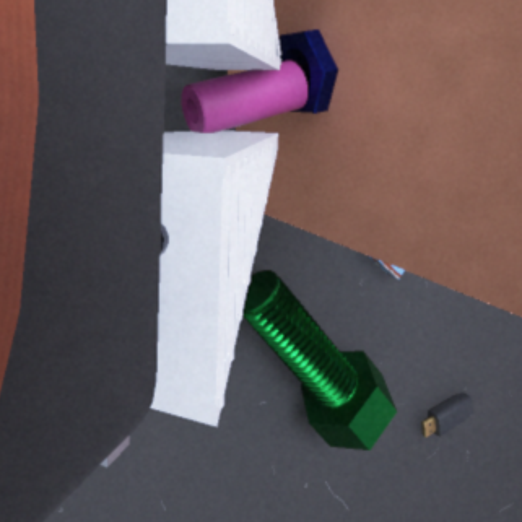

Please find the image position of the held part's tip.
[292, 84]
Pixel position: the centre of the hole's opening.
[295, 73]
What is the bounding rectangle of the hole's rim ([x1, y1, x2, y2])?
[281, 48, 310, 98]
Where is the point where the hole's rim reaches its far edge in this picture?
[282, 75]
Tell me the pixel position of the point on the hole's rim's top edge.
[291, 48]
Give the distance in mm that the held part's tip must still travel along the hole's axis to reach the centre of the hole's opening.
0.5 mm
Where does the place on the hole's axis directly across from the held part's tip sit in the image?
[293, 73]
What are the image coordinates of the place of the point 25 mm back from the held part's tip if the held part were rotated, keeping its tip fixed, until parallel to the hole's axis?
[197, 102]
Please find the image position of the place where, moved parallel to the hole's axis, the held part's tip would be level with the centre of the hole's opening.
[294, 84]
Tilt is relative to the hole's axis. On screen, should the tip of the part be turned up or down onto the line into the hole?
down
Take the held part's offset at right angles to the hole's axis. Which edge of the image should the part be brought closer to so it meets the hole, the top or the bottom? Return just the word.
top
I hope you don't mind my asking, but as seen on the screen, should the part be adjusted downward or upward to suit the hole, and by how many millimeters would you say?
Upward, 2.6 mm
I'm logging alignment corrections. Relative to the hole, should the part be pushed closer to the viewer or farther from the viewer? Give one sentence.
It should be pushed closer to the viewer.
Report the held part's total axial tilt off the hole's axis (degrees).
4°
